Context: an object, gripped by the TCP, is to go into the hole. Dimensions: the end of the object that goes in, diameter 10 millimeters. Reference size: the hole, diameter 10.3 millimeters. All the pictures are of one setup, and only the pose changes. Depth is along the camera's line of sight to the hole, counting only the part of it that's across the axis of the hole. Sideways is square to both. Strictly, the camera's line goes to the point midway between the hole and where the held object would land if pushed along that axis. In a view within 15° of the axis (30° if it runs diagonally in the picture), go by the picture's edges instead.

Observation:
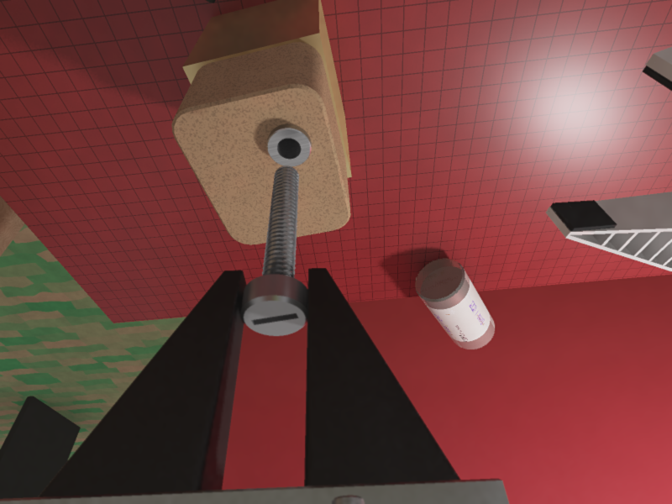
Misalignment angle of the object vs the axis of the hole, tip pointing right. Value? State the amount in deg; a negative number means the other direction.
0

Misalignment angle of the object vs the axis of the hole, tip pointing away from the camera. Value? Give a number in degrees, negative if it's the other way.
0

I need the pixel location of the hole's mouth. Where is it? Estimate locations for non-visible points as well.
(289, 148)

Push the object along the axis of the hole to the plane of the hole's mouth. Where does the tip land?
(289, 148)

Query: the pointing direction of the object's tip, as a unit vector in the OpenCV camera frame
[-0.04, -0.72, 0.69]

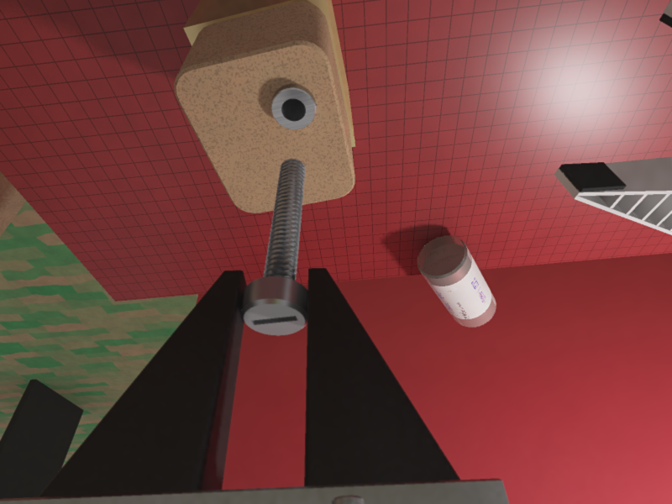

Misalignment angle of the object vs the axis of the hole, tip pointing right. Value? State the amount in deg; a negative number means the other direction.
2

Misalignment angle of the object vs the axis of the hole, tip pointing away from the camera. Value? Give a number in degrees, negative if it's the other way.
-2

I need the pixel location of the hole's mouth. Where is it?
(293, 110)

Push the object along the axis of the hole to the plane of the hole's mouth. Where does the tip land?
(295, 128)

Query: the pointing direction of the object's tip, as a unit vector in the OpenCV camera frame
[0.01, -0.76, 0.65]

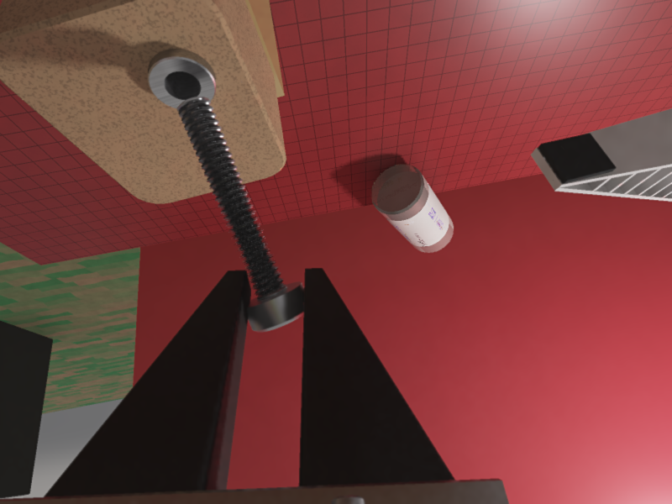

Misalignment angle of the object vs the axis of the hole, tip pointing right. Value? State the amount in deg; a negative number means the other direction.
-22

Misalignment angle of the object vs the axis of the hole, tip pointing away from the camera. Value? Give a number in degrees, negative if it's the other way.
-27

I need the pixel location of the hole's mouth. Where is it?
(182, 86)

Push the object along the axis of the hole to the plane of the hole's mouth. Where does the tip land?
(192, 83)

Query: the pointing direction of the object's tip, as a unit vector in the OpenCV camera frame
[-0.36, -0.93, -0.10]

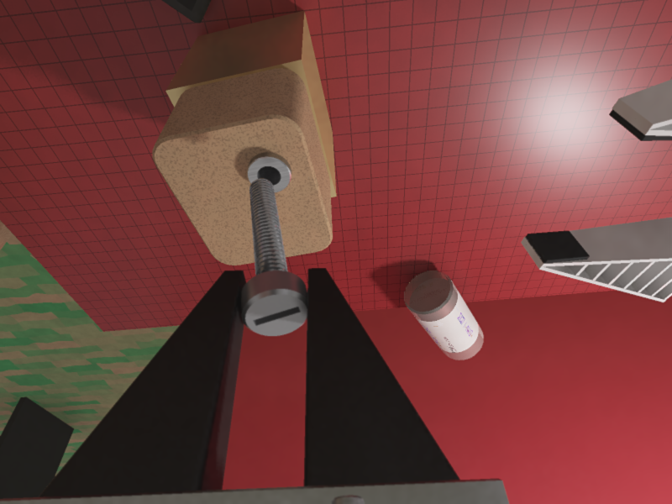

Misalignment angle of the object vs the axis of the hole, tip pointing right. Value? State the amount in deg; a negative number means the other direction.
-8

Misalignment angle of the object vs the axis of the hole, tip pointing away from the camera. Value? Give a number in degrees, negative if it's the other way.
8

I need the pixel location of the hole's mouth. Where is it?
(269, 176)

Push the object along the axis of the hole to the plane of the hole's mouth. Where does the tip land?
(264, 168)

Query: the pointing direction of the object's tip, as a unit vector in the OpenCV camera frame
[-0.20, -0.63, 0.75]

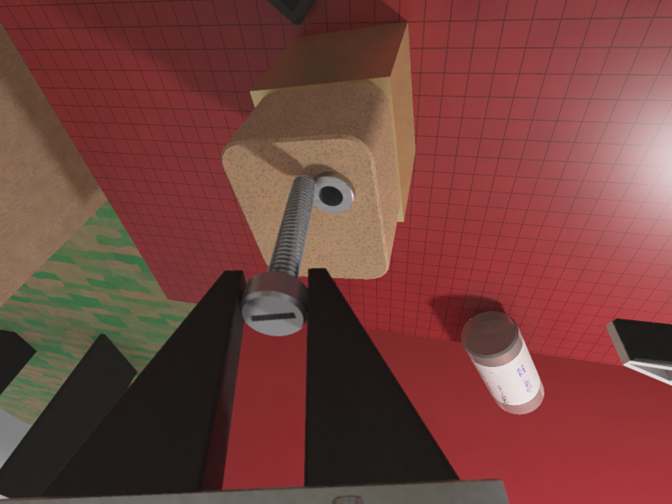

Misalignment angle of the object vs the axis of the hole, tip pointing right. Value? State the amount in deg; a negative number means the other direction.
-7

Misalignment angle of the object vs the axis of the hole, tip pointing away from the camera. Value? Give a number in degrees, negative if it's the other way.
7

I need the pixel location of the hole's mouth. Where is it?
(330, 196)

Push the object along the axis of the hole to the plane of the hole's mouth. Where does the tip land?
(305, 183)

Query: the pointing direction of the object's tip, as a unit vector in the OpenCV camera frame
[0.07, -0.66, 0.75]

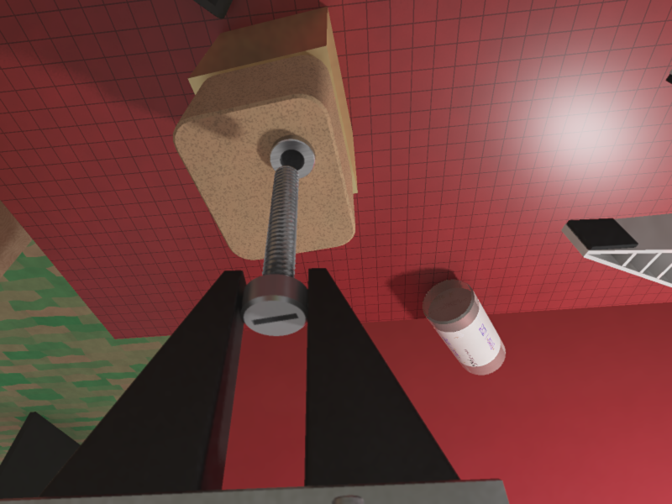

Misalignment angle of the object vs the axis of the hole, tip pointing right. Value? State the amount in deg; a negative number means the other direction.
-2

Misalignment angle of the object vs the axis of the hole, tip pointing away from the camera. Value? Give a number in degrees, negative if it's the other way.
-3

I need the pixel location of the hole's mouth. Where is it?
(292, 160)

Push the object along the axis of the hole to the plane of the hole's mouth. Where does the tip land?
(289, 160)

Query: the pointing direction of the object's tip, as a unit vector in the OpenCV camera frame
[-0.04, -0.72, 0.69]

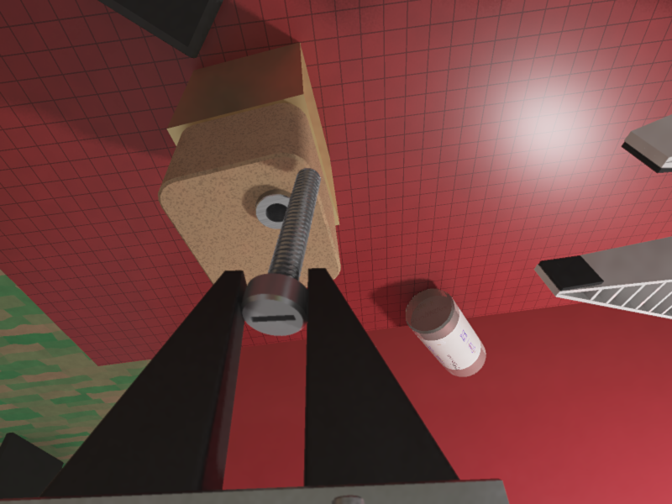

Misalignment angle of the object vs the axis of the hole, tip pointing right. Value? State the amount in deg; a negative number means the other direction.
11

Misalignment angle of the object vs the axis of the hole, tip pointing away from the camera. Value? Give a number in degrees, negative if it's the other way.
-2

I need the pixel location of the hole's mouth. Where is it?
(277, 212)

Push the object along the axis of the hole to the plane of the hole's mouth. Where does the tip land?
(308, 175)

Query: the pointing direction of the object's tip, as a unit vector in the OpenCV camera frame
[0.10, -0.70, 0.70]

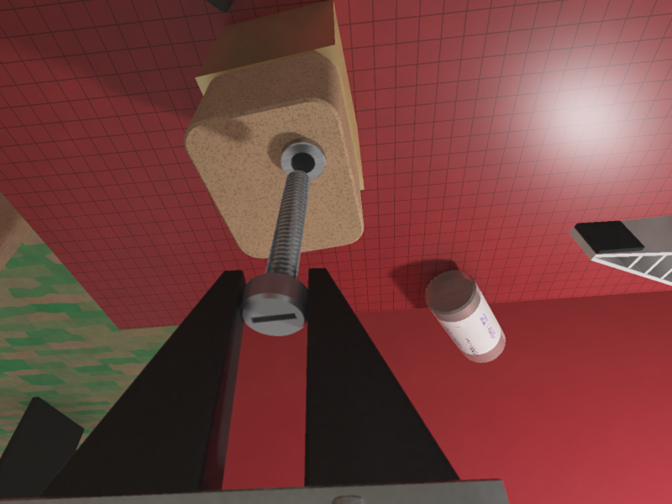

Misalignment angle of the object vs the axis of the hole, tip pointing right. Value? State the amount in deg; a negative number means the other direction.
3

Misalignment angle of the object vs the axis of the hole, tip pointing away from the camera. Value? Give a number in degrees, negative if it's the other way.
1

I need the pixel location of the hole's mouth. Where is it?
(302, 163)

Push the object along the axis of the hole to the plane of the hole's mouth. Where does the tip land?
(299, 164)

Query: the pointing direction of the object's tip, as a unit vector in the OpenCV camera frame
[0.03, -0.69, 0.72]
